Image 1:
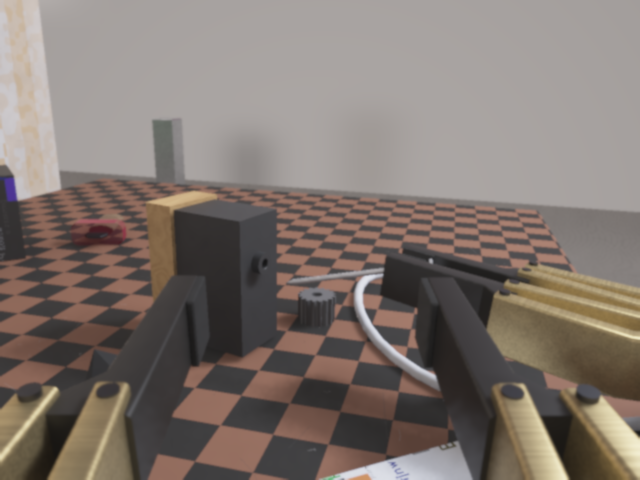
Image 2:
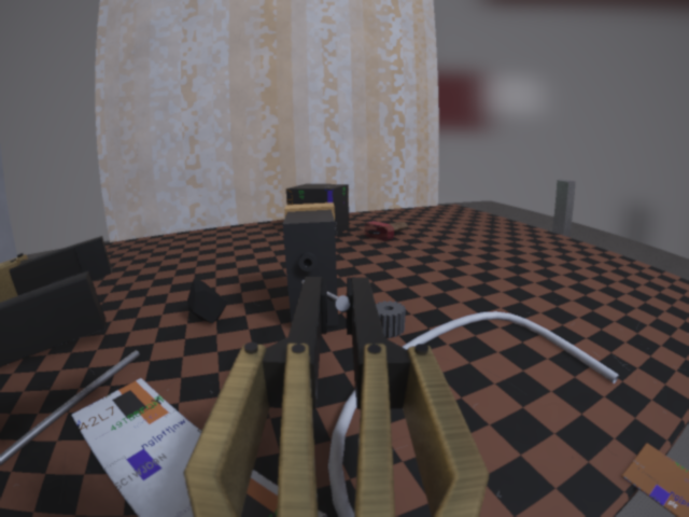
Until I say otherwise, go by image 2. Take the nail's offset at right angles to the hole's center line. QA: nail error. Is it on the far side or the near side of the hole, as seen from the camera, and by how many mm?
Far side, 7.1 mm
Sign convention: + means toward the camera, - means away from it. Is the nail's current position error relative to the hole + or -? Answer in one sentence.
The error is -.
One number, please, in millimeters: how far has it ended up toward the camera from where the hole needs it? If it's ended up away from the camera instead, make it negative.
-7.1 mm
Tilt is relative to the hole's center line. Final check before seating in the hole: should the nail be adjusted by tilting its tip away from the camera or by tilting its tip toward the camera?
It should be adjusted by tilting its tip 15° toward the camera.
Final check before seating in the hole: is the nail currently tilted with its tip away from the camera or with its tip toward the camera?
It is tilted with its tip 15° away from the camera.
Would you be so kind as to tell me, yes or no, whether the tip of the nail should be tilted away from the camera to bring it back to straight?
No
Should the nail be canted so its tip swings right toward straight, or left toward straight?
Right
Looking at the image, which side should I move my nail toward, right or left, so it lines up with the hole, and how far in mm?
Right, 2.5 mm
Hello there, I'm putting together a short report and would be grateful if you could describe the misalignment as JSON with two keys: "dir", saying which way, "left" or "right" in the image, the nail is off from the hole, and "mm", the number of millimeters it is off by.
{"dir": "left", "mm": 2.5}
